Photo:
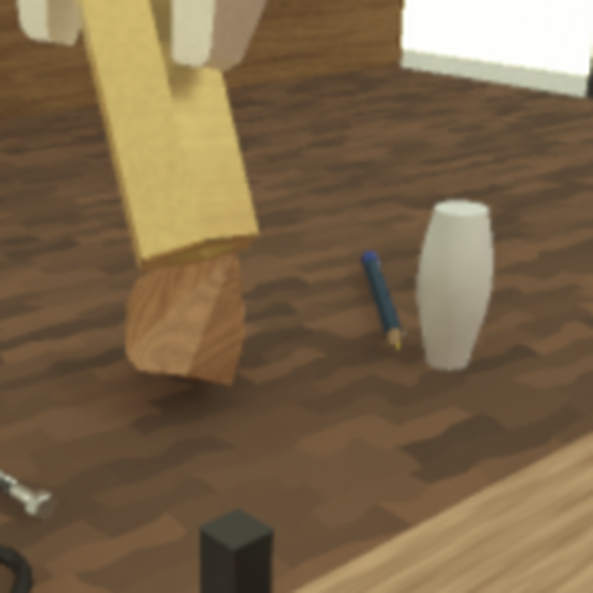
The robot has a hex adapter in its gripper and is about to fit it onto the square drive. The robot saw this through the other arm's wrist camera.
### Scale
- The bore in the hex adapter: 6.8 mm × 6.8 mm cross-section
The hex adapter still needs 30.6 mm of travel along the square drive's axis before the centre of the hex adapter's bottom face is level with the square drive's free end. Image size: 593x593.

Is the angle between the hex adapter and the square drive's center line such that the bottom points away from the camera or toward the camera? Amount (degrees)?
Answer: toward, 26.0°
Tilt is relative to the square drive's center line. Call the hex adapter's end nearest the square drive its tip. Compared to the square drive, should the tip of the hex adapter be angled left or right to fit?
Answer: Left.
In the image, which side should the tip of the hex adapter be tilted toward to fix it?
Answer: Left
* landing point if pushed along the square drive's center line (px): (202, 500)
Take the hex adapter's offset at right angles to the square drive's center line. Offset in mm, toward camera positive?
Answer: -6 mm
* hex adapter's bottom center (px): (197, 254)
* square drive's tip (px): (236, 528)
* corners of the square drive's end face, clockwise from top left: (197, 527), (238, 508), (275, 529), (233, 550)
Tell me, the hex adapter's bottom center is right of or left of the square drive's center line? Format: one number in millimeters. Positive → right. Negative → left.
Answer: -4
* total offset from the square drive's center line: 8 mm
